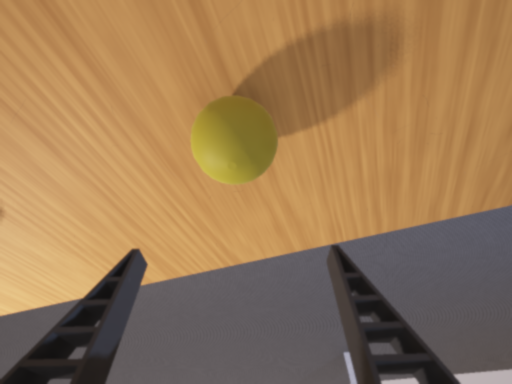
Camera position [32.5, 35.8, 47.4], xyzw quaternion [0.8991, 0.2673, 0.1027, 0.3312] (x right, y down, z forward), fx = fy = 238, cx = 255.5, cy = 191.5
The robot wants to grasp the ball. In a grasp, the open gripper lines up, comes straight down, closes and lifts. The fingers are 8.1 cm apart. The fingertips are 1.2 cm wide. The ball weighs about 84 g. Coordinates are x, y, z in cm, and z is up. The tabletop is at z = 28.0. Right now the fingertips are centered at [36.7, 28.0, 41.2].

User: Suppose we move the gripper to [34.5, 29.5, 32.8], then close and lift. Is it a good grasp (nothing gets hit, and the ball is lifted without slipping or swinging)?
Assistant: No.

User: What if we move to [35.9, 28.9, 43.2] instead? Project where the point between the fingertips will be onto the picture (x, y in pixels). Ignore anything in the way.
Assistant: [226, 281]

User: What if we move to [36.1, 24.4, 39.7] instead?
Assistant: [196, 259]
